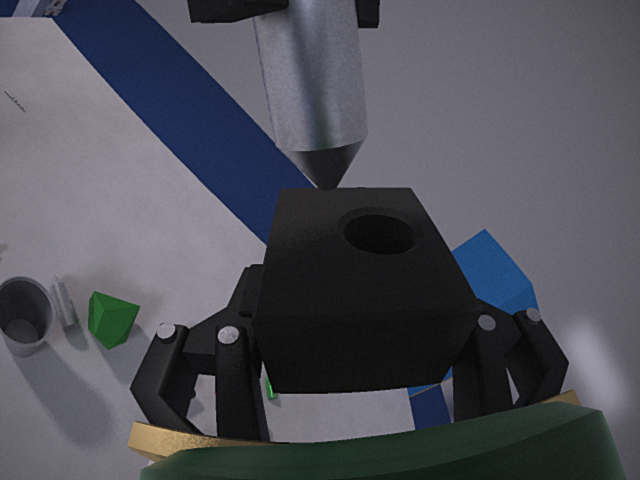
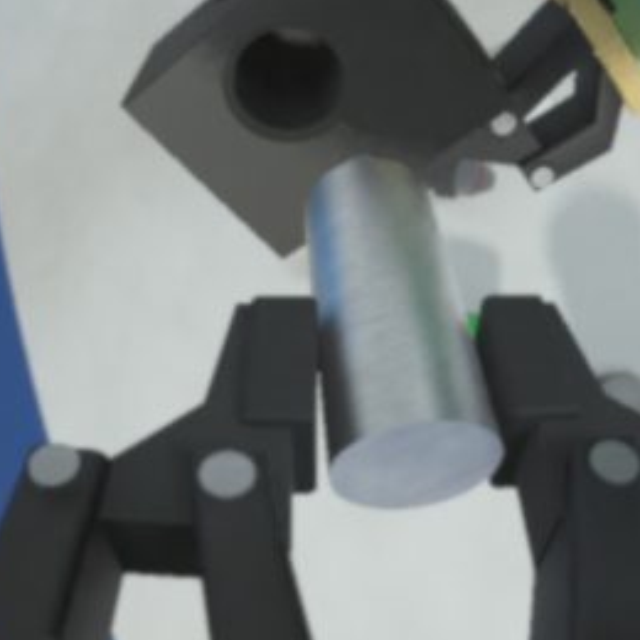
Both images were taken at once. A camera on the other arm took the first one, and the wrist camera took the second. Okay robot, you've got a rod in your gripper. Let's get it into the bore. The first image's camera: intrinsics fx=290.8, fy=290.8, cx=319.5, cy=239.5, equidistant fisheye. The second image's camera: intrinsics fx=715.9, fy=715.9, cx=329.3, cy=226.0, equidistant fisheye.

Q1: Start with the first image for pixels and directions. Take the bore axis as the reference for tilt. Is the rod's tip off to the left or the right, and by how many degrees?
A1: The right, 7°
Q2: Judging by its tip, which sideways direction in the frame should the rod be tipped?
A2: Left
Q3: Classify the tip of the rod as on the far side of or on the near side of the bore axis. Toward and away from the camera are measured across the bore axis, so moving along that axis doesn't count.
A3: Near side
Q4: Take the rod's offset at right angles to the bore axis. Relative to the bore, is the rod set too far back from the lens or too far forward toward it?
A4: Too far forward toward the lens, 5 mm.
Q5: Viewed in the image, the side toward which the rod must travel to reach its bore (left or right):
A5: Right
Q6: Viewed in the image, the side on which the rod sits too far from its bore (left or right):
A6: Left
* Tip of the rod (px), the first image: [328, 186]
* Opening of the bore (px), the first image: [380, 227]
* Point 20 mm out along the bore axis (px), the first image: [389, 146]
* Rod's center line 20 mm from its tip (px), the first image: [314, 87]
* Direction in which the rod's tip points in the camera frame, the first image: [0.13, 0.81, 0.57]
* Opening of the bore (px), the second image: [287, 85]
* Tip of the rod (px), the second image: [358, 166]
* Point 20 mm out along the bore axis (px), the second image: [282, 145]
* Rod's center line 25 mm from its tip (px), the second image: [382, 285]
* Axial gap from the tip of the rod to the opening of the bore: 12 mm
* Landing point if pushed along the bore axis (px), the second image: [354, 127]
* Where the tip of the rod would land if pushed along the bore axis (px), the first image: [328, 236]
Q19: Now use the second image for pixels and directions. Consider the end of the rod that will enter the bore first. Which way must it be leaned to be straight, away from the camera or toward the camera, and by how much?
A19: Away from the camera, 5°
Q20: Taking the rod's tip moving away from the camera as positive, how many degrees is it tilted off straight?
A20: -5°
